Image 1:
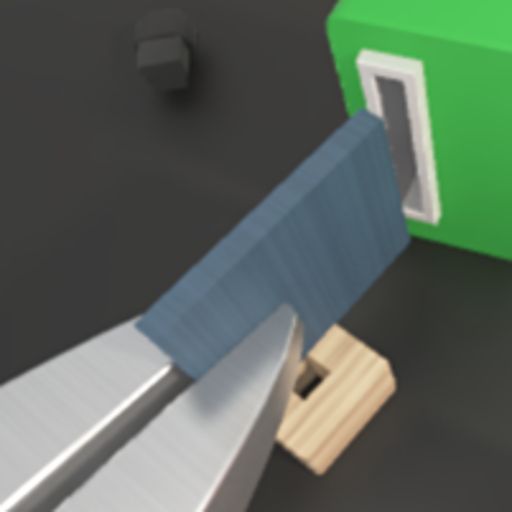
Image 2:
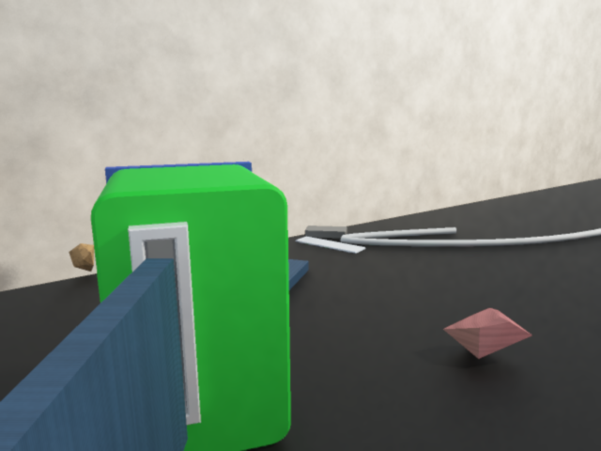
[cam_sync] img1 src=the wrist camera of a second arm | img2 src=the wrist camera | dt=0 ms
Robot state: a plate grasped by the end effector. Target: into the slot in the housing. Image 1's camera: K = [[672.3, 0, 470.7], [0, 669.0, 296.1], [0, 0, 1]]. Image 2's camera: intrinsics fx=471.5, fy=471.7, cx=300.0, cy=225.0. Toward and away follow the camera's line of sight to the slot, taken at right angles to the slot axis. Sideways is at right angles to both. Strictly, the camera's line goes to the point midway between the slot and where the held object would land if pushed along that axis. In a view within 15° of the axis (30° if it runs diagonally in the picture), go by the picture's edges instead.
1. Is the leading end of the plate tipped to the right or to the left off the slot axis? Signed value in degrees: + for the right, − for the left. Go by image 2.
18
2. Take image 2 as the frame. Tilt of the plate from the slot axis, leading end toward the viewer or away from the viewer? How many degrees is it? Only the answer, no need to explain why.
toward, 1 degree
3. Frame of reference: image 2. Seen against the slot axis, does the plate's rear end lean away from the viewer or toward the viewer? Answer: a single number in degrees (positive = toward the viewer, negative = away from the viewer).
-1
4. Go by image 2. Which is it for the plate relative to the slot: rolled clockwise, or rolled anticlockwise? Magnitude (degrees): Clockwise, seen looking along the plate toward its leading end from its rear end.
0 degrees
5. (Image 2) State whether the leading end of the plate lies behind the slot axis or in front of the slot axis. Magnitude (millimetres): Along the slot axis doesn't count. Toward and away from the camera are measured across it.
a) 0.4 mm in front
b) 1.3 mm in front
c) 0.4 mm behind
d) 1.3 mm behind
d
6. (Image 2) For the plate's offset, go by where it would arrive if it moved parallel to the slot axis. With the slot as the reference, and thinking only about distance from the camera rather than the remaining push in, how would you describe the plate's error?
Further from the camera than the target
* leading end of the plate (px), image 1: (389, 181)
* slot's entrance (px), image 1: (401, 154)
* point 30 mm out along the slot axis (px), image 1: (360, 237)
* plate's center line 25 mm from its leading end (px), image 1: (329, 243)
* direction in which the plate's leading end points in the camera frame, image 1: [0.59, -0.72, 0.36]
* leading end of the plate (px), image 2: (168, 353)
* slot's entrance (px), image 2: (167, 333)
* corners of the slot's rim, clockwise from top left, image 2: (144, 242), (174, 239), (187, 414), (160, 420)
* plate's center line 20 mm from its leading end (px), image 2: (143, 398)
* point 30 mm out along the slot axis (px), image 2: (171, 391)
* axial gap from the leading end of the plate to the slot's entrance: 9.4 mm
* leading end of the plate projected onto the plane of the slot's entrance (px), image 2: (167, 337)
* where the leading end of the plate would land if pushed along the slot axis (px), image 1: (401, 157)
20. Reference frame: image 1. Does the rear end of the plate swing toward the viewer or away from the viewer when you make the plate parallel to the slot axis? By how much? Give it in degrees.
toward, 9 degrees
